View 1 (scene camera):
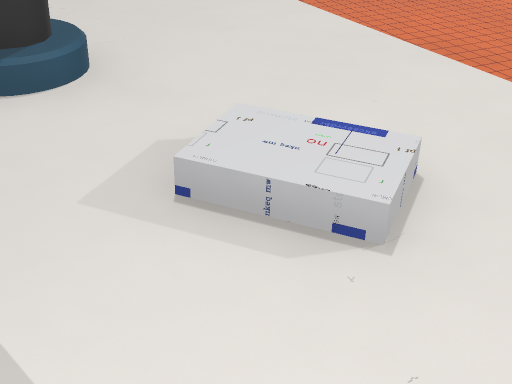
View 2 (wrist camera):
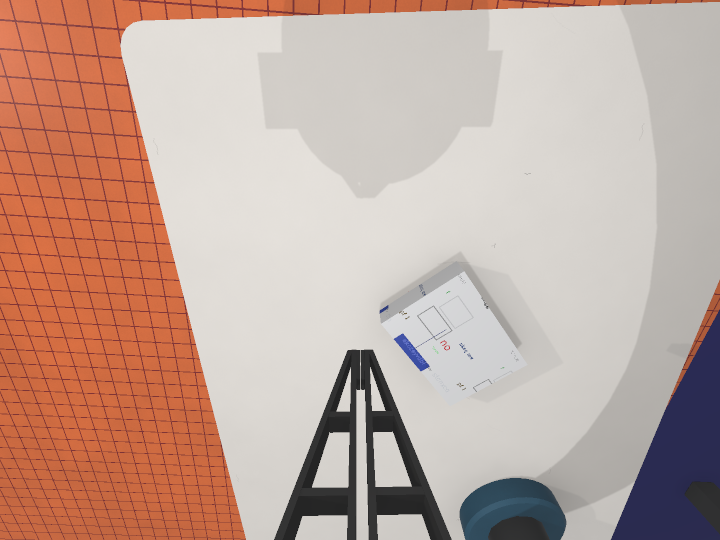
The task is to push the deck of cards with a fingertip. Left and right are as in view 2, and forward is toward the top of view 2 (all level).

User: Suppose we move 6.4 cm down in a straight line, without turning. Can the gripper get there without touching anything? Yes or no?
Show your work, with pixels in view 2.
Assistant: Path of the gripper's tip: (360, 355) to (359, 283)
Height above the table: 10.0 cm to 3.6 cm
Nothing is in the way.
Answer: Yes
